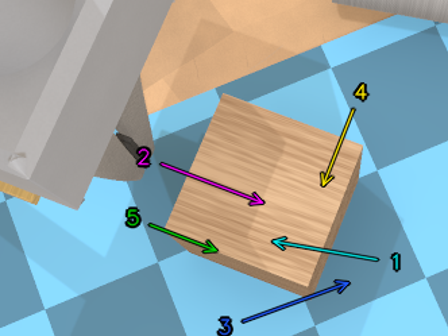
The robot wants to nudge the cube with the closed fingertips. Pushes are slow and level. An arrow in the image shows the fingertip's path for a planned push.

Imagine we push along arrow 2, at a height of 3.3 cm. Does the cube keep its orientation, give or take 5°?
Yes
